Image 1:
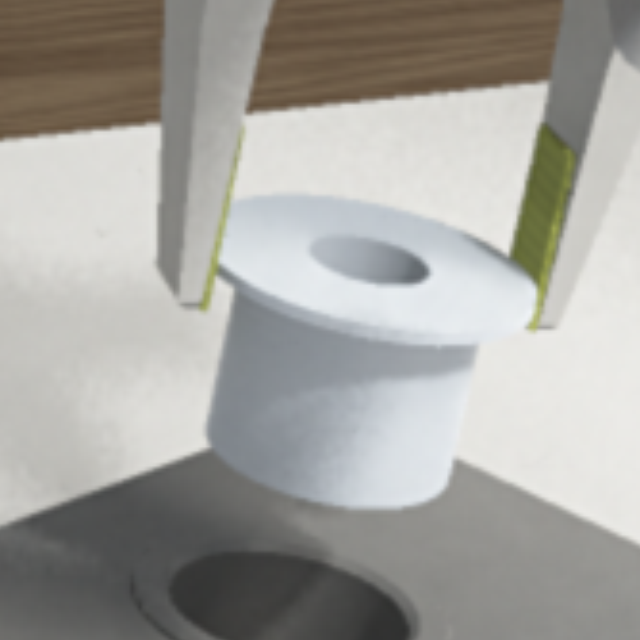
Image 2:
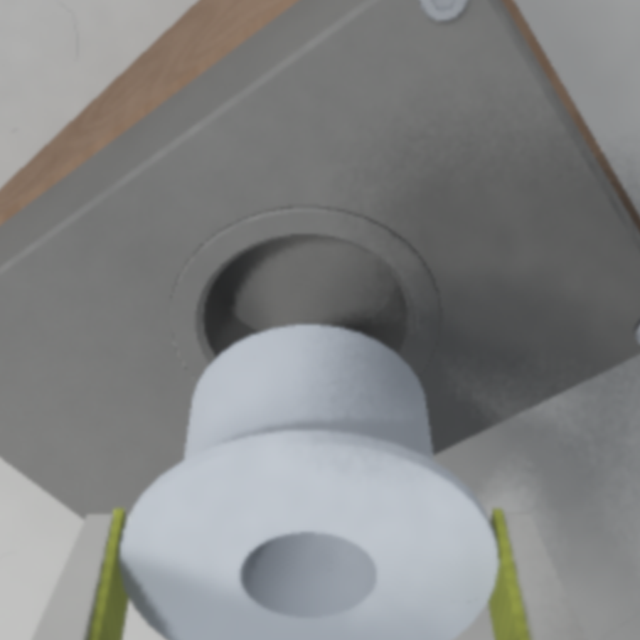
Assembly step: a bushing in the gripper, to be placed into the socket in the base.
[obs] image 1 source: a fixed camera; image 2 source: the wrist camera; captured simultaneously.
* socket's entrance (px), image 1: (291, 600)
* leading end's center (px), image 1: (327, 450)
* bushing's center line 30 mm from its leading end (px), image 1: (368, 266)
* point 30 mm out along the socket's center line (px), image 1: (329, 422)
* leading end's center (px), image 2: (308, 418)
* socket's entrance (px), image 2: (305, 328)
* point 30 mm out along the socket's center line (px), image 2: (305, 444)
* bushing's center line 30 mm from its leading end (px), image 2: (308, 571)
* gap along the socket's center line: 26.5 mm
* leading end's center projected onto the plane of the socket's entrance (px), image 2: (308, 317)
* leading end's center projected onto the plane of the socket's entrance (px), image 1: (293, 608)
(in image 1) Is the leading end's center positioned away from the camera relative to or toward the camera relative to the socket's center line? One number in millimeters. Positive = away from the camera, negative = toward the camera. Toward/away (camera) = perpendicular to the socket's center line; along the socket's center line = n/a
-2.5
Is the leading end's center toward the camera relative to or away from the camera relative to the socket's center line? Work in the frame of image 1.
toward
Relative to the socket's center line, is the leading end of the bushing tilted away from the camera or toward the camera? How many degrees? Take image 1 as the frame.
0°
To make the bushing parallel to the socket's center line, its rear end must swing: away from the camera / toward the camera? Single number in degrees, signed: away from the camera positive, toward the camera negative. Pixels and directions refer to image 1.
0
